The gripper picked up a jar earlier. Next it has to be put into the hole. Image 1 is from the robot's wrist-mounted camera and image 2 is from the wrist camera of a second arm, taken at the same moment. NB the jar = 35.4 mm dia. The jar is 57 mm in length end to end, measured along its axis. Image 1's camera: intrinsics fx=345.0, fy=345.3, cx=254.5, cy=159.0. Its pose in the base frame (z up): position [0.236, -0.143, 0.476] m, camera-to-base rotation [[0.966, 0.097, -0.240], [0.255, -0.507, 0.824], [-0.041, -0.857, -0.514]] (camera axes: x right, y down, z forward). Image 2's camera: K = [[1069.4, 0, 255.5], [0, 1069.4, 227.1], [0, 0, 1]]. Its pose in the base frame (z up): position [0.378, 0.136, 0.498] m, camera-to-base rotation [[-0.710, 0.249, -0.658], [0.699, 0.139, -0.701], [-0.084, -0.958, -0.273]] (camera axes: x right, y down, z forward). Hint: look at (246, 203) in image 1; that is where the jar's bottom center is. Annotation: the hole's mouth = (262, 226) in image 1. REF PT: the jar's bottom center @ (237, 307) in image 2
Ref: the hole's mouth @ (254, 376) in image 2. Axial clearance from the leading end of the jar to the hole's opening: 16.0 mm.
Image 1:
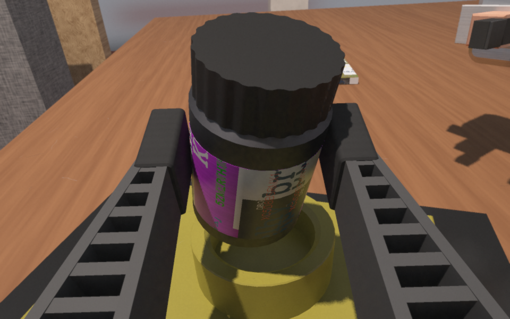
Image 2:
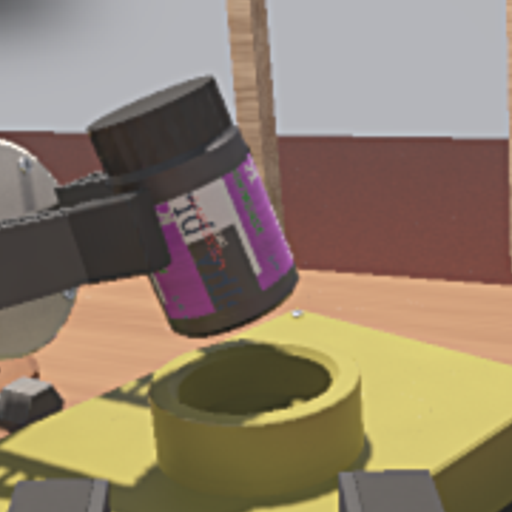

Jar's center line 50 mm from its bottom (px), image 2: (160, 127)
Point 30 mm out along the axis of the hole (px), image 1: (259, 157)
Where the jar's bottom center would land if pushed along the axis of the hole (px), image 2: (243, 365)
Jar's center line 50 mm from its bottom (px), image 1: (265, 72)
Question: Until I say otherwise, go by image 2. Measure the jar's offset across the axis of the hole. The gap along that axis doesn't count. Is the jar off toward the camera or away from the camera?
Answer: away from the camera
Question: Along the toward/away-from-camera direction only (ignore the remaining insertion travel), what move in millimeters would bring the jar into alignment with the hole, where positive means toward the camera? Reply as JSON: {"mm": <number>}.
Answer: {"mm": 7}
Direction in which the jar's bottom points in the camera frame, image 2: [0.37, 0.90, 0.25]
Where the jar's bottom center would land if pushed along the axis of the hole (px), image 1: (249, 238)
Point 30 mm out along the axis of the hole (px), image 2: (243, 263)
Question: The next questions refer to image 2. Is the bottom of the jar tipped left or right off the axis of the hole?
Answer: Right
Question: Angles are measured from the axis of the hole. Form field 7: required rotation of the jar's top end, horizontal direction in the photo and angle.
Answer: Right, 17°
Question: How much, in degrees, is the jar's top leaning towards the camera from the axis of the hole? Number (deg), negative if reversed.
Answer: -1
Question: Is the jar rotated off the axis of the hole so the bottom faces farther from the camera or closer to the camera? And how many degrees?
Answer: Closer, 1°
